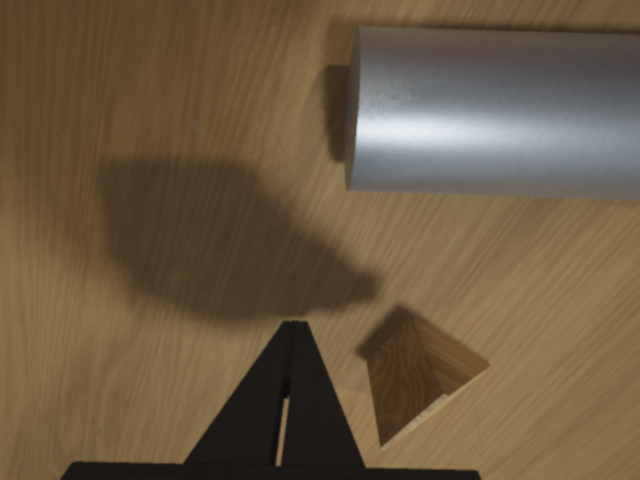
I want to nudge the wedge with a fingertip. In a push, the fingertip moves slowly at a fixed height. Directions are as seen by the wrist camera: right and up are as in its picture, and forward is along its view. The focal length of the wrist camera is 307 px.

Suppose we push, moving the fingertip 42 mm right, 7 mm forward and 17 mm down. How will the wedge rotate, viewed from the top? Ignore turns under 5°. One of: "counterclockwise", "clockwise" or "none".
none

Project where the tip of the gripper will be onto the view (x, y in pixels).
[398, 364]

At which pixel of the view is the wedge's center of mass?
[424, 379]

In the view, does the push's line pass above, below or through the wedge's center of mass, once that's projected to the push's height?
Through it
